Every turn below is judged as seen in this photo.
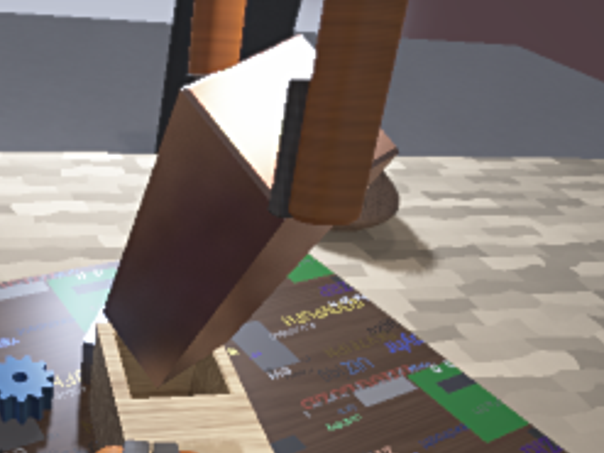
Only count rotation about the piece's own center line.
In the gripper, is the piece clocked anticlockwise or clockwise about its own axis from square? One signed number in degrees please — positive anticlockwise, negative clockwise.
30.4

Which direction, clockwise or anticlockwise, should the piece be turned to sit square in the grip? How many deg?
clockwise, 30.4 degrees
